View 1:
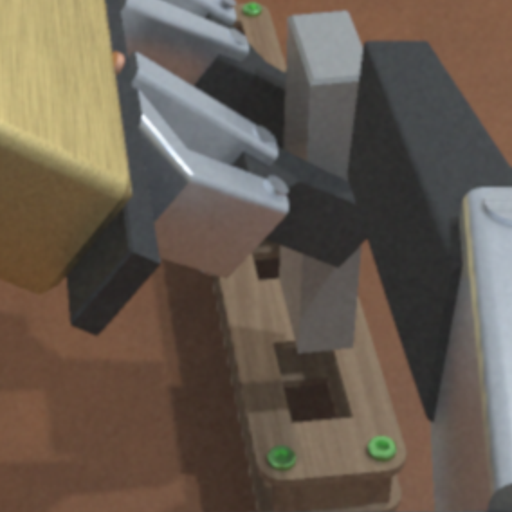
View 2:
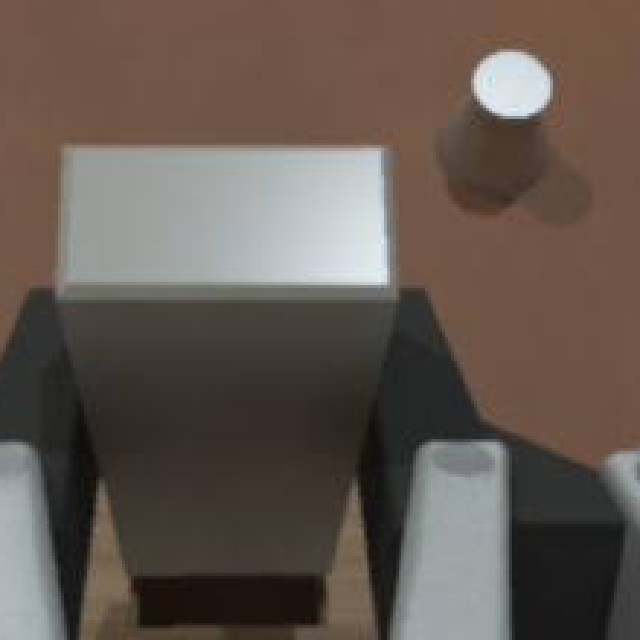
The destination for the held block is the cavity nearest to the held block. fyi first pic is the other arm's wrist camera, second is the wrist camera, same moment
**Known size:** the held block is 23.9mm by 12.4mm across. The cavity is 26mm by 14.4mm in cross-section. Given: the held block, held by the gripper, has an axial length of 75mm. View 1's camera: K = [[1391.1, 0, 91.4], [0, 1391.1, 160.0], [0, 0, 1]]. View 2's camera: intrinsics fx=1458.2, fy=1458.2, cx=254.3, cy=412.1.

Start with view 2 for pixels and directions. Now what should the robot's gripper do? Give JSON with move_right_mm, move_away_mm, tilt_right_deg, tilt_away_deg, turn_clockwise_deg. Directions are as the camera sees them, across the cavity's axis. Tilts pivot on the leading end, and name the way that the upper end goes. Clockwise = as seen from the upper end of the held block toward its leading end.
{"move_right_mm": 0.0, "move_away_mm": 0.0, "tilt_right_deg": 0, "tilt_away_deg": 0, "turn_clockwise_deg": 0}
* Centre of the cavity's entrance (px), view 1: [311, 378]
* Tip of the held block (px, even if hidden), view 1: [315, 315]
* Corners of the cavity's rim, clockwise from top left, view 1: [272, 342], [330, 337], [353, 417], [291, 423]
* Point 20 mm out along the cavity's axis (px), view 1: [315, 319]
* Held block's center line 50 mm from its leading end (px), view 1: [324, 144]
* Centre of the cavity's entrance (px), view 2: [228, 573]
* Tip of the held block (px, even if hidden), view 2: [228, 526]
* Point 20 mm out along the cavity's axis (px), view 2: [228, 529]
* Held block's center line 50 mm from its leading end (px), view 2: [227, 357]
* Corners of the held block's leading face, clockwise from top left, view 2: [135, 483], [320, 483], [323, 569], [133, 570]
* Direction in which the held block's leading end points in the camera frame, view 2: [-0.02, 0.37, 0.93]
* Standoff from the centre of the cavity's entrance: 21.5 mm
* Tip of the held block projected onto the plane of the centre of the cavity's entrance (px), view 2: [228, 573]
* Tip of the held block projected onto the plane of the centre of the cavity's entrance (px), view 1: [311, 378]

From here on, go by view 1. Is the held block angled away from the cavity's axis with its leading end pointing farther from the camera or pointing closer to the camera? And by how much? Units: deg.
0 deg

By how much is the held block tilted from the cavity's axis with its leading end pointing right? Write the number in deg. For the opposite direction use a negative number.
0
